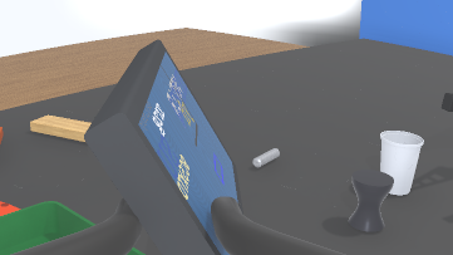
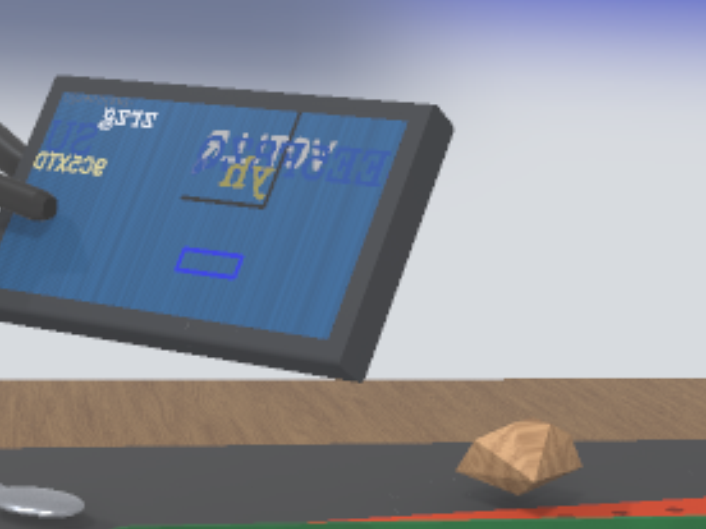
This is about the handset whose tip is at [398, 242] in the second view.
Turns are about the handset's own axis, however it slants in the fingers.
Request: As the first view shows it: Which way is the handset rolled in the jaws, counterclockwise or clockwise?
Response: counterclockwise
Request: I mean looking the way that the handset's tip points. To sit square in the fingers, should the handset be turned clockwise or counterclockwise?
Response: clockwise
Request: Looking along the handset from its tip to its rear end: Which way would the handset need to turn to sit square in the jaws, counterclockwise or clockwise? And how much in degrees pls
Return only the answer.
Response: 30.7 degrees counterclockwise
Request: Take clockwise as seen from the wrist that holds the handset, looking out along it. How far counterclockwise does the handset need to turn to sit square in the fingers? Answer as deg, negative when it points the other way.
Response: -30.7
